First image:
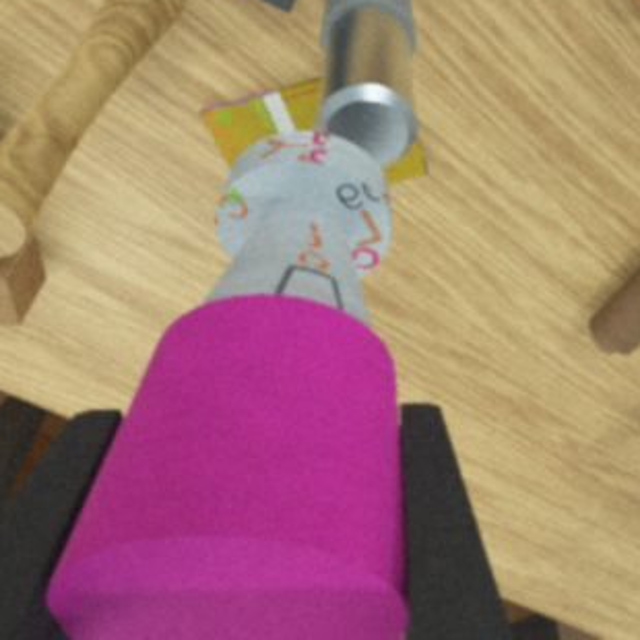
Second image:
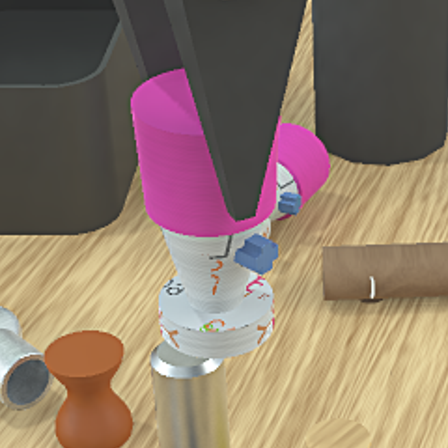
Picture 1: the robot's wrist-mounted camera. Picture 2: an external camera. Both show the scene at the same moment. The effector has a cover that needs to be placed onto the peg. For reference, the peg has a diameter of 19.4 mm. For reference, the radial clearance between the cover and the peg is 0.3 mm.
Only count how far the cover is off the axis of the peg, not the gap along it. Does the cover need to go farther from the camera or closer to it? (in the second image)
Farther from the camera, by 7.4 mm.

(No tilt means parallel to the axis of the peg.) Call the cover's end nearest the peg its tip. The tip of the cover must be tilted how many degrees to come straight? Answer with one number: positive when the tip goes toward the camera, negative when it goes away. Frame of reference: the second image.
+2°

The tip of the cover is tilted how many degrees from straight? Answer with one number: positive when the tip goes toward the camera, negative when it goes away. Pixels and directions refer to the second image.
-2°

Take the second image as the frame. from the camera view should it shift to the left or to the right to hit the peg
to the left

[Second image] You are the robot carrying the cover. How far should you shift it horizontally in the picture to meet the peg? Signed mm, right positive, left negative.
-8.3 mm

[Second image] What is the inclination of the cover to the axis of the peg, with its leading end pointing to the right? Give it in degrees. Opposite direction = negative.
-1
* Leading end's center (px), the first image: (309, 198)
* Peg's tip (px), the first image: (366, 135)
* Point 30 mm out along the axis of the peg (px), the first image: (364, 247)
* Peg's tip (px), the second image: (186, 349)
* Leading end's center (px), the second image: (217, 324)
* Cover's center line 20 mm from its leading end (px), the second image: (213, 258)
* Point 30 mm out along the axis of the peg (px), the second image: (177, 251)
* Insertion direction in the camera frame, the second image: [0.03, 0.82, 0.57]
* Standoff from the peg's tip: 12.1 mm
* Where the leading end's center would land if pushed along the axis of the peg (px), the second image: (220, 363)
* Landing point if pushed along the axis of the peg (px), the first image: (314, 157)

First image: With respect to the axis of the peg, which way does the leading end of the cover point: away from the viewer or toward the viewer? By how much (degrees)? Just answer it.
0 deg
